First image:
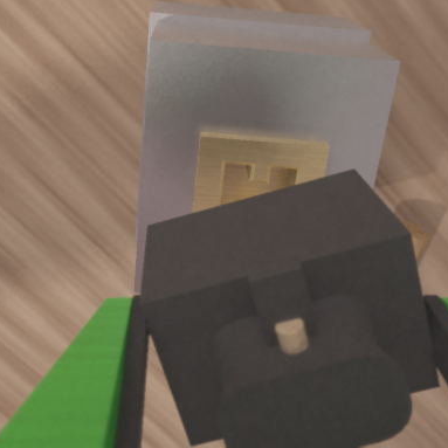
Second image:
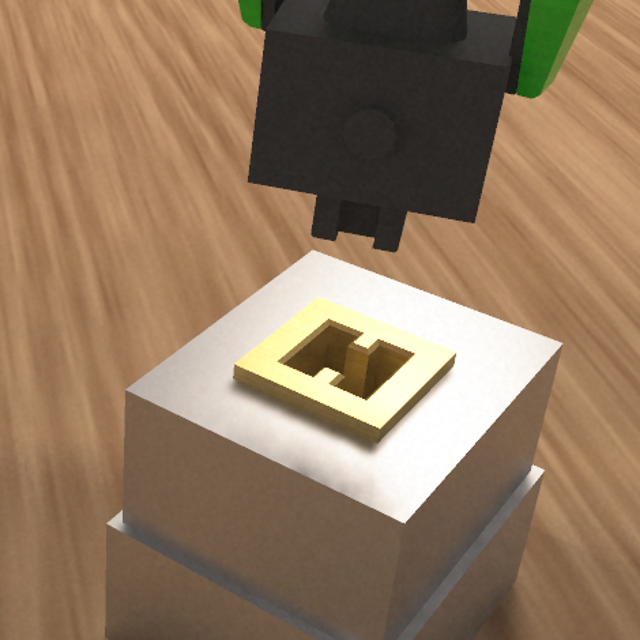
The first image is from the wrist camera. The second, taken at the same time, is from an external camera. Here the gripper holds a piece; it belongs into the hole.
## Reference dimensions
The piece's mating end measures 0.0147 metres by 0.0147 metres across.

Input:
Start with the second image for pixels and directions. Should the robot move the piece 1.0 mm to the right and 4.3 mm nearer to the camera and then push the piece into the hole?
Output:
No. Twist the piece 21° clockwise, as seen from its rear end. Then make that move, and slide it straight in.
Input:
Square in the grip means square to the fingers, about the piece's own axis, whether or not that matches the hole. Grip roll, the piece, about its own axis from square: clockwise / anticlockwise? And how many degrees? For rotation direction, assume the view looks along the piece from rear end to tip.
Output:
16° anticlockwise
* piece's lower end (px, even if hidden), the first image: (258, 234)
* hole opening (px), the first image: (257, 200)
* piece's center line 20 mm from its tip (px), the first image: (275, 287)
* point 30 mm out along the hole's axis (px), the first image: (274, 266)
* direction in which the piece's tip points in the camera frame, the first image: [-0.01, -0.32, 0.95]
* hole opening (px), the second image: (346, 357)
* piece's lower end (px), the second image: (359, 226)
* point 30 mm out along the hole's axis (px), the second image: (367, 210)
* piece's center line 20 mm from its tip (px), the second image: (378, 118)
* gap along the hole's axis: 24.4 mm
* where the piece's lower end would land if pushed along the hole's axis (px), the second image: (343, 343)
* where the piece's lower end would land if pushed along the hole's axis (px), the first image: (247, 186)
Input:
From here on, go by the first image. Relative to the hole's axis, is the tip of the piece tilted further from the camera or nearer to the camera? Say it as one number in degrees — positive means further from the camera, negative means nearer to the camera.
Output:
2
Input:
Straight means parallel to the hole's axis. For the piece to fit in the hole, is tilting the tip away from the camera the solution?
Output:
No
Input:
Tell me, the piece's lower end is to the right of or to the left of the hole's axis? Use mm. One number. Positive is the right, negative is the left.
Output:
-1.4
